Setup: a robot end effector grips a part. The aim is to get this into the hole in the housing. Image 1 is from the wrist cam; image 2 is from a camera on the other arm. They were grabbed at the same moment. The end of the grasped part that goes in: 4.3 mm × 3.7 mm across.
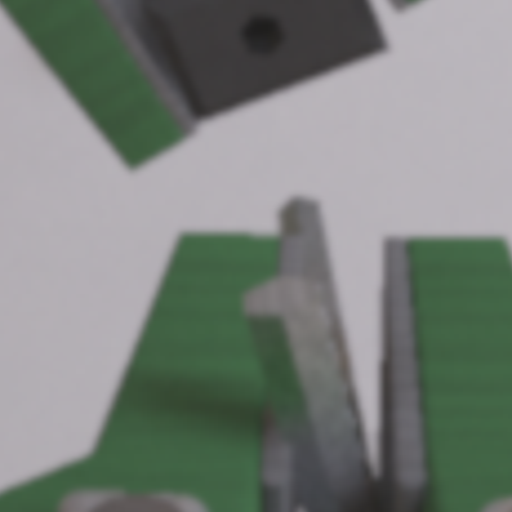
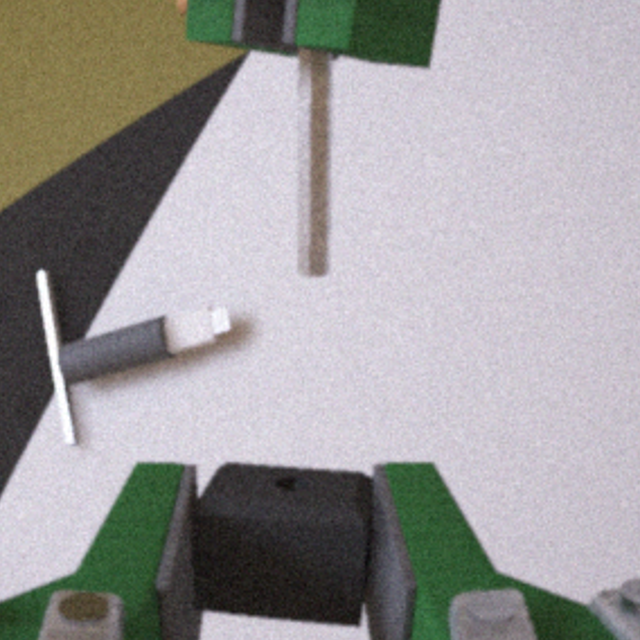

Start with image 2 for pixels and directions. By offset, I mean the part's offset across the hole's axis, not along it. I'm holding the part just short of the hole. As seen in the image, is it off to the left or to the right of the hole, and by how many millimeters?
To the right, 2.3 mm

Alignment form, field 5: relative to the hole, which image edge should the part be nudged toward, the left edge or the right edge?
Left edge

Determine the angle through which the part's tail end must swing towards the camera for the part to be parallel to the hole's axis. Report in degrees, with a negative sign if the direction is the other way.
-3

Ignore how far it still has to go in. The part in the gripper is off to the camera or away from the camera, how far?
Away from the camera, 7.8 mm.
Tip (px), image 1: (300, 216)
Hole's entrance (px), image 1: (262, 35)
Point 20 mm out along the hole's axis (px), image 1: (275, 109)
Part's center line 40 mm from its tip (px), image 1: (340, 464)
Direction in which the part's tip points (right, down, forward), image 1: [-0.07, -0.18, 0.98]
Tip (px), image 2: (313, 274)
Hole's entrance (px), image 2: (292, 483)
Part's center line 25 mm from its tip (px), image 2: (315, 73)
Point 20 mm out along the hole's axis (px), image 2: (294, 327)
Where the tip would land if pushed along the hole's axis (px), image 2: (310, 459)
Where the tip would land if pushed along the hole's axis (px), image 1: (280, 109)
